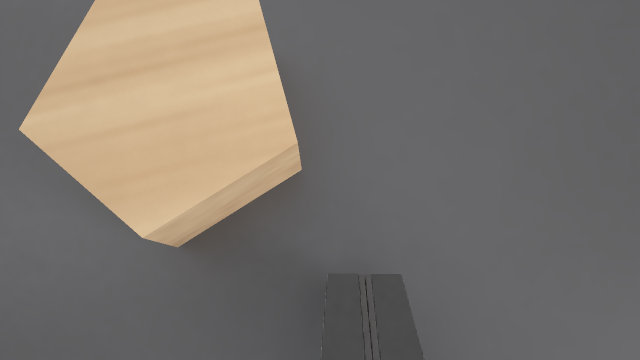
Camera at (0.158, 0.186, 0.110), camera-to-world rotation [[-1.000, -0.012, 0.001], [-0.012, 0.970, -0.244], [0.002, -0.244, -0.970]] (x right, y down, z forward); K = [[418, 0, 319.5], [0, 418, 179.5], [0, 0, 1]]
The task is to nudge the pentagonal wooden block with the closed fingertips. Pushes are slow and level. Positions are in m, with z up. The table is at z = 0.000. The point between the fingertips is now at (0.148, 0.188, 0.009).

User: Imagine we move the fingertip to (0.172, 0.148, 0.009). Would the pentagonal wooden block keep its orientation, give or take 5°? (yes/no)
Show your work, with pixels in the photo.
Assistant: The push goes from (362, 296) to (267, 131).
In the photo, it goes mostly up.
The center of mass is at (180, 113).
The push's line passes right of the center of mass.
Pushing up, right of the center of mass, turns it counterclockwise.
Answer: no

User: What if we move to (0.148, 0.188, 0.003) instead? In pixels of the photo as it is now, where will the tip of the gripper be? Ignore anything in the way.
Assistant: (359, 295)
